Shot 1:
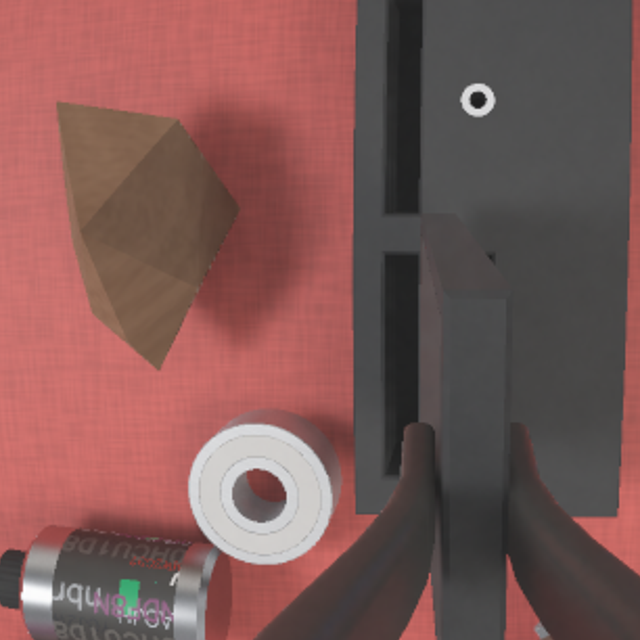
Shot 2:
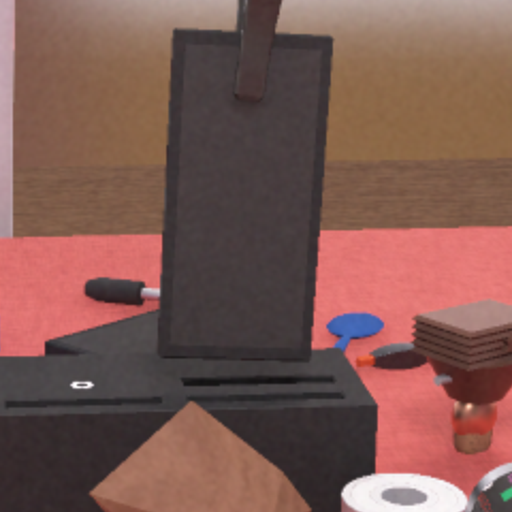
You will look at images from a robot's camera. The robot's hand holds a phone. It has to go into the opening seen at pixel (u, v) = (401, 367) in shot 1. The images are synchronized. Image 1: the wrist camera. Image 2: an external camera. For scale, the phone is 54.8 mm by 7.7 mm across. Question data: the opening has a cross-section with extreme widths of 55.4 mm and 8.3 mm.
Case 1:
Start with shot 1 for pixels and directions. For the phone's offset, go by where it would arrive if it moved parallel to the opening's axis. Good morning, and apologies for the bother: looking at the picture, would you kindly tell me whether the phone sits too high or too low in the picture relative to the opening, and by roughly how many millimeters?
Too high, by 10.5 mm
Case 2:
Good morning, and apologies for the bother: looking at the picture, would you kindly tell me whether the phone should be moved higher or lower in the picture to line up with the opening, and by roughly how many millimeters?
Lower, by 10.5 mm
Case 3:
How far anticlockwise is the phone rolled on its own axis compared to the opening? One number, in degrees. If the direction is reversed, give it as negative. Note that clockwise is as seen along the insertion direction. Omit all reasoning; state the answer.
0
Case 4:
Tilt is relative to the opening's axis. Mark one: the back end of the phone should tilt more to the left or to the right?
left
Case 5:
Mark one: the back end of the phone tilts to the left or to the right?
right
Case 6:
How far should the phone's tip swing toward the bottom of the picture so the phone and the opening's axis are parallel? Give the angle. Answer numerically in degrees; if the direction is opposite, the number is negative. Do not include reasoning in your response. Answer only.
3
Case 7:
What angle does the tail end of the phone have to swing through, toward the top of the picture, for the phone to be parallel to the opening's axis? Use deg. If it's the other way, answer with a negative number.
3
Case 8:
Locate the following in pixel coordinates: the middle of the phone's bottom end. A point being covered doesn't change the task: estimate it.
(437, 331)
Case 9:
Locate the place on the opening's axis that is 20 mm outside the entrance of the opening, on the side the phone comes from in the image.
(394, 383)
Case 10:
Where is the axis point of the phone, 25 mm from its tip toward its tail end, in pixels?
(441, 355)
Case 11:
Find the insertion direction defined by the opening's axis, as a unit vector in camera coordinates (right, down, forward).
[-0.01, -0.14, 0.99]
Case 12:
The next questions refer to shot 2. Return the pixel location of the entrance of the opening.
(265, 396)
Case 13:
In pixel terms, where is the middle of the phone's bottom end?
(233, 357)
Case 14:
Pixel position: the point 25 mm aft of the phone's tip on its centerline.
(237, 289)
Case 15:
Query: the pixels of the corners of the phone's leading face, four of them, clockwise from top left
(159, 353), (304, 357), (307, 361), (160, 357)
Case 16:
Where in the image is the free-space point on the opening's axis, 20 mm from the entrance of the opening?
(266, 342)
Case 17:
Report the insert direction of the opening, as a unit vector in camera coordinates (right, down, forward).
[0.00, 0.96, 0.30]
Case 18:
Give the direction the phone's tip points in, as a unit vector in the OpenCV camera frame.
[-0.05, 0.98, 0.21]
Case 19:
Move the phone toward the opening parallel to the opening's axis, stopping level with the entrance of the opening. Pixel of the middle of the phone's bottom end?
(232, 388)
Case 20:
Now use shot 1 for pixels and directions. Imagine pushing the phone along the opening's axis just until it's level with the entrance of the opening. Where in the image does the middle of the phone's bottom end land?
(439, 325)
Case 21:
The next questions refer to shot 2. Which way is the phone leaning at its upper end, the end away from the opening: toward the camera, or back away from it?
Back away from it
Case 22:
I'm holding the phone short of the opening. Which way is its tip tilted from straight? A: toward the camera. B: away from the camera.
A
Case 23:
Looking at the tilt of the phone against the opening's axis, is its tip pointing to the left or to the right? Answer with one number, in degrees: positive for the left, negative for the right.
3
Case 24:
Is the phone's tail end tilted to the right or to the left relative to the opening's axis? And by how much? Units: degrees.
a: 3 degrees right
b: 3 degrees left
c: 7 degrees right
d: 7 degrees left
a
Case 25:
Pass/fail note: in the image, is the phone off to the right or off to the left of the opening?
Off to the left
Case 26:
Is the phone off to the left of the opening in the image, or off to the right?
It's off to the left.
